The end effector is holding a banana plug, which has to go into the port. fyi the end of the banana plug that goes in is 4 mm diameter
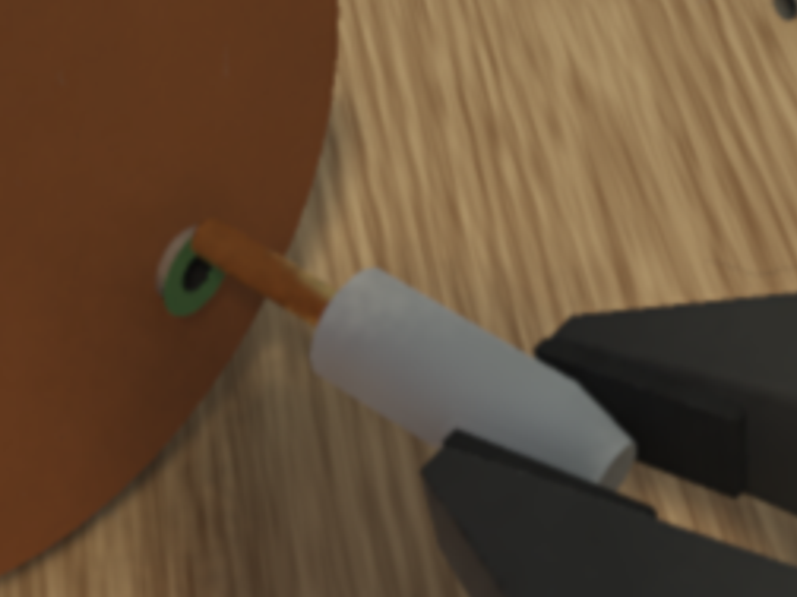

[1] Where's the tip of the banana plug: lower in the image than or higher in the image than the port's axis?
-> higher
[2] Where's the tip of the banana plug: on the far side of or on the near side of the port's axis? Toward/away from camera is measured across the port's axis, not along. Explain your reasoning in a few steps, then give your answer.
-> Tip at (201, 233), port at (197, 271)
Gap along the axis ≈ 1.2 mm
Pushed straight in, it lands at (192, 228)
Its miss has a component of 26.0 px to the near side
Scale that way ≈ 5.59 px/mm
Offset = 26.0 / 5.59 = 4.7 mm
Answer: near side
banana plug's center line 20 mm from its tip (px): (366, 333)
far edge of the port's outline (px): (208, 277)
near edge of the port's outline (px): (186, 265)
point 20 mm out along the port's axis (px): (356, 369)
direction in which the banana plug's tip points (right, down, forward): [-0.78, -0.52, 0.36]
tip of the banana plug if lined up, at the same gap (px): (206, 276)
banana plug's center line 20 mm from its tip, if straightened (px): (366, 333)
